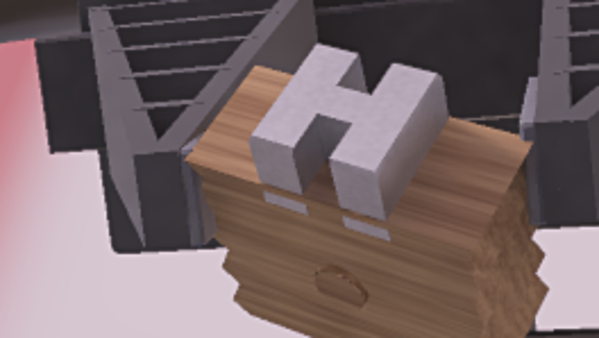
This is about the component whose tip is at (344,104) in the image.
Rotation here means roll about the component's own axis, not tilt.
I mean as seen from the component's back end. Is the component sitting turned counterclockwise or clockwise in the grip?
counterclockwise
